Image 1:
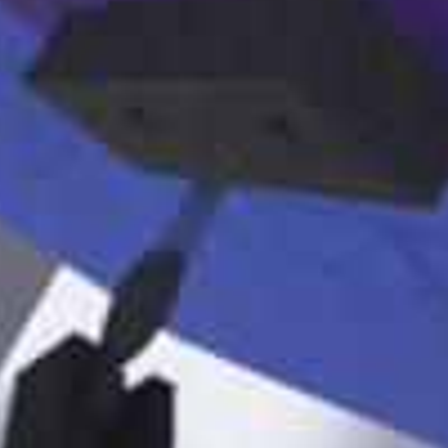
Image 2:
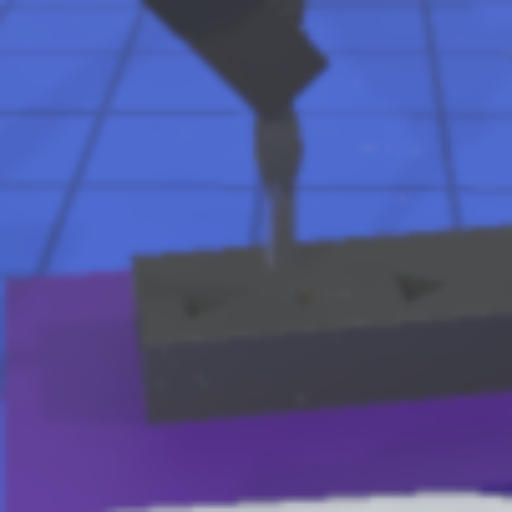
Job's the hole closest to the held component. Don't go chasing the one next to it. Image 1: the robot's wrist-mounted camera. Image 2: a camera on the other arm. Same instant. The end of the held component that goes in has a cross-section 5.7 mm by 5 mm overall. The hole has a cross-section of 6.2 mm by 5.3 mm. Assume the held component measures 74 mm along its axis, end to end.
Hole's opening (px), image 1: (207, 124)
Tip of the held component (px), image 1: (214, 165)
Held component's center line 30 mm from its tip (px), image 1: (118, 347)
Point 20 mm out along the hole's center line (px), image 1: (143, 237)
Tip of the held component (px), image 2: (278, 264)
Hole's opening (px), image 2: (308, 295)
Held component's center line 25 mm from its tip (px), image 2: (277, 133)
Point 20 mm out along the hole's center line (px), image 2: (309, 196)
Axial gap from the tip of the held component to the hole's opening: 6.1 mm
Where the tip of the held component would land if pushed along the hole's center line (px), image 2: (278, 293)
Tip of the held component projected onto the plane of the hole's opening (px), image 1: (233, 130)

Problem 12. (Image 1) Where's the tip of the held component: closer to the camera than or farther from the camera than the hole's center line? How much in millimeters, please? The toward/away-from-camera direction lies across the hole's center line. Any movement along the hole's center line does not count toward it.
Closer, 3.7 mm

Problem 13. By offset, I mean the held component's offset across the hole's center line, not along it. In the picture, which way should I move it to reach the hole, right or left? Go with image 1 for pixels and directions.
left

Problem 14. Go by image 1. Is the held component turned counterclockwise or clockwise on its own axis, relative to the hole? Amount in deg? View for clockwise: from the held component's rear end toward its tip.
Hard to tell from this view: somewhere between 30 deg clockwise and 15 deg counterclockwise. A closer look or another angle would help.
